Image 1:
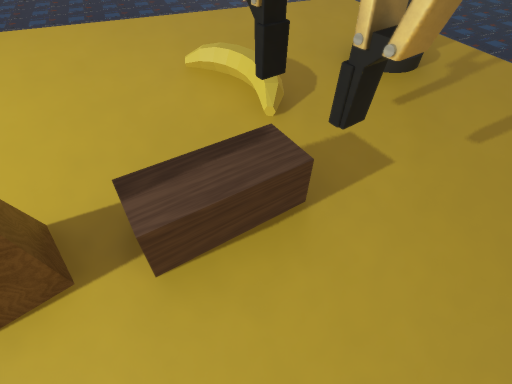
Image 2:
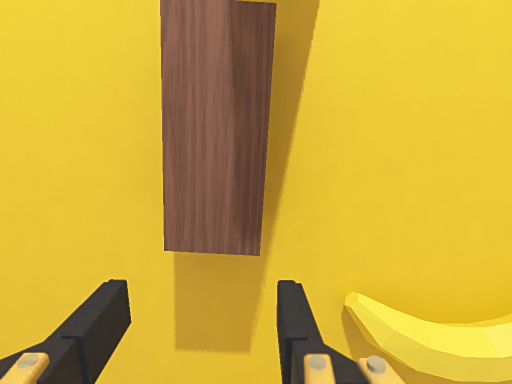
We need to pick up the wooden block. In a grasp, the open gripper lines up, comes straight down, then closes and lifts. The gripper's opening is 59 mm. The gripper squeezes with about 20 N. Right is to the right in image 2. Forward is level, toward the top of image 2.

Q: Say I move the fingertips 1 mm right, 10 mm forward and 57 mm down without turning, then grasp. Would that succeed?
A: Yes

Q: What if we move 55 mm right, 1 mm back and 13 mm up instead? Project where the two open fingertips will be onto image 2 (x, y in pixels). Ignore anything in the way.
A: (268, 325) and (432, 326)

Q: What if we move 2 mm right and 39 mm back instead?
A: (144, 380) and (280, 381)

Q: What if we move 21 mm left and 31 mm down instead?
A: (111, 264) and (230, 265)

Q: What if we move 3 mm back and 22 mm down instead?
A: (148, 280) and (273, 281)

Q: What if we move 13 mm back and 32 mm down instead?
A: (156, 287) and (272, 288)

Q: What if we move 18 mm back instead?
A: (134, 340) and (276, 341)

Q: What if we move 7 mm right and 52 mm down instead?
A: (177, 247) and (282, 247)
